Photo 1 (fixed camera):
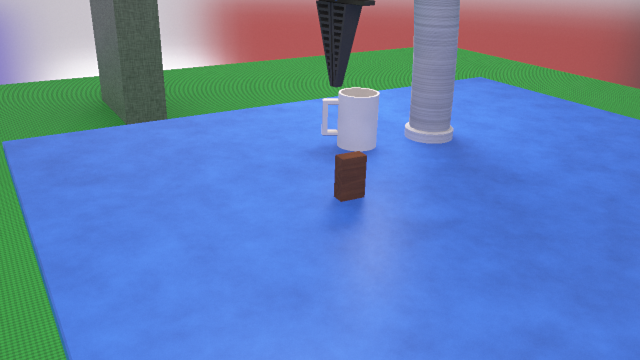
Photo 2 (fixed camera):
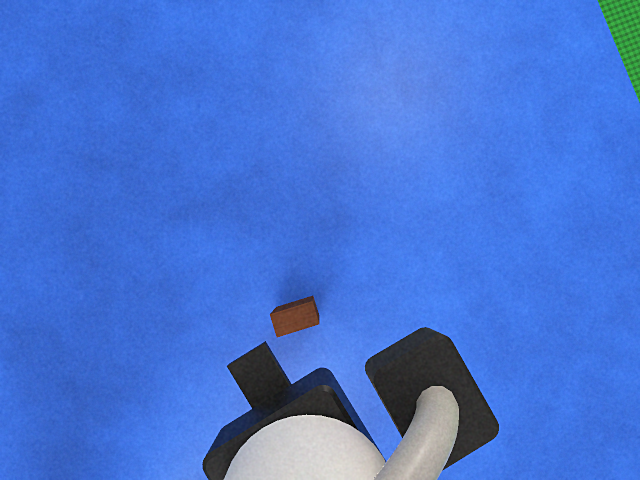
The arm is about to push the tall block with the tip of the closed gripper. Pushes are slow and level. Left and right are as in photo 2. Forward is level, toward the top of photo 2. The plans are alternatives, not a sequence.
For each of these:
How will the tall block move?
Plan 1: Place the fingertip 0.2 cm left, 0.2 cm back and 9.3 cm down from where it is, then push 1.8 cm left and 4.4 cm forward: It starts to tip over.
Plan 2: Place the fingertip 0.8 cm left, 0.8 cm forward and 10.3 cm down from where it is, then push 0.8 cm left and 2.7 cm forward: It starts to tip over.
